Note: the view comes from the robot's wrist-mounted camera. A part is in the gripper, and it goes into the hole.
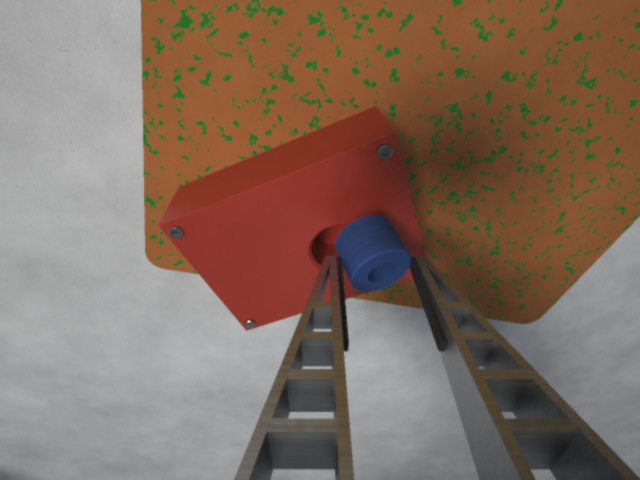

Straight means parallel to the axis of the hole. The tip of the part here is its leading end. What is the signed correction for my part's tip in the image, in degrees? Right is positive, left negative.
10°

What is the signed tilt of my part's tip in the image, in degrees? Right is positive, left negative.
-10°

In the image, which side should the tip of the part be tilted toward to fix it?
Right

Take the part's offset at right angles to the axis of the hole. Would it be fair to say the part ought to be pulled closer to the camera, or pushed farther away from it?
pushed

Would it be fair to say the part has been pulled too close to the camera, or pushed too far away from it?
pulled

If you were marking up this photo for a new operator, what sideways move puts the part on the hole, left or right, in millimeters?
Left, 11.2 mm

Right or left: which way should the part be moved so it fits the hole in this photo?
left

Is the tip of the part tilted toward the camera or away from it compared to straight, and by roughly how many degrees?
Toward the camera, 14°
